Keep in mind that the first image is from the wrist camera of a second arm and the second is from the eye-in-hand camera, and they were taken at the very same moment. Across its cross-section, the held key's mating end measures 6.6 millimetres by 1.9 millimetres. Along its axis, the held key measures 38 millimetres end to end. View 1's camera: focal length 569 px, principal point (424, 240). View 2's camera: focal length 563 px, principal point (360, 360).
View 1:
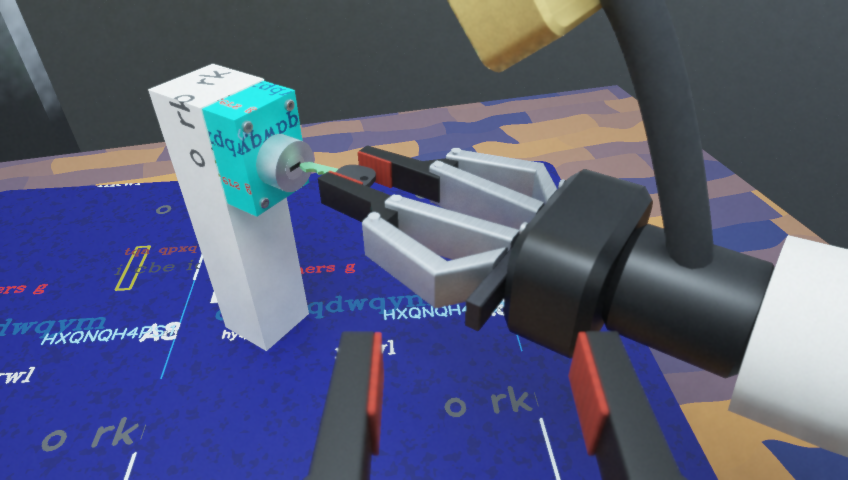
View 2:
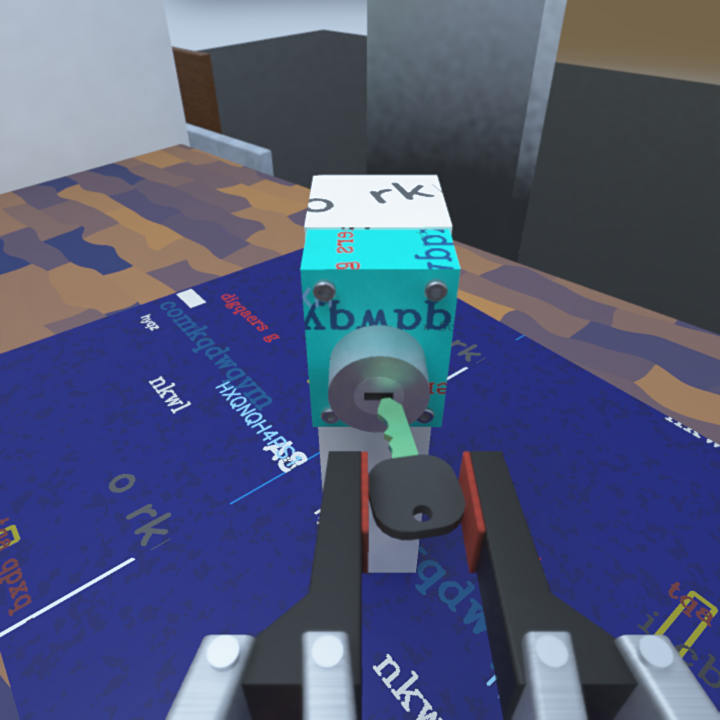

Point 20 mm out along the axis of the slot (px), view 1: (326, 178)
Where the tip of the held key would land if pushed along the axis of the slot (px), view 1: (297, 164)
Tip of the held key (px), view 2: (385, 401)
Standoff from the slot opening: 2.5 mm

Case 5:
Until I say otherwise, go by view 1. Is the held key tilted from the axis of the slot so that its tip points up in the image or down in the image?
Down
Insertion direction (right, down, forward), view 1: [-0.83, -0.33, 0.44]
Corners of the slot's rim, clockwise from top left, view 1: (289, 167), (300, 161), (300, 165), (290, 172)
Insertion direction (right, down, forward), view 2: [0.00, -0.62, 0.79]
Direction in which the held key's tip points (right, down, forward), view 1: [-0.92, -0.25, 0.31]
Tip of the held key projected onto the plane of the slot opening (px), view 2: (385, 394)
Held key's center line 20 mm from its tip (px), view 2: (404, 462)
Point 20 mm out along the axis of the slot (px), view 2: (381, 456)

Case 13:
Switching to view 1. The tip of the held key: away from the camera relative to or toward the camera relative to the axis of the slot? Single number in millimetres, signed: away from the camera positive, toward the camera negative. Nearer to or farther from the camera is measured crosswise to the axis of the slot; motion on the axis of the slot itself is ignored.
0.8

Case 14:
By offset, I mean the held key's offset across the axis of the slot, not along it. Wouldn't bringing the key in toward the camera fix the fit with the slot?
Yes

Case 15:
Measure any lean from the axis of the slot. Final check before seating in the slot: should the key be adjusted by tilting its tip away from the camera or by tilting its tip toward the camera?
It should be adjusted by tilting its tip 8.1° away from the camera.

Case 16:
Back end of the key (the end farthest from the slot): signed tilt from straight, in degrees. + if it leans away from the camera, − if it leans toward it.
8.1°
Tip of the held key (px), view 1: (301, 165)

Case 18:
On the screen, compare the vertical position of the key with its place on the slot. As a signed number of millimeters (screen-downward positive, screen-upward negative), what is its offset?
-1.5 mm
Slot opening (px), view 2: (378, 396)
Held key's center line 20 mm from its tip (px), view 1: (337, 174)
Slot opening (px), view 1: (295, 166)

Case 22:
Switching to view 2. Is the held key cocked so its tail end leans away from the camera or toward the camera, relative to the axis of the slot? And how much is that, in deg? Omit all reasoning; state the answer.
1.2° away
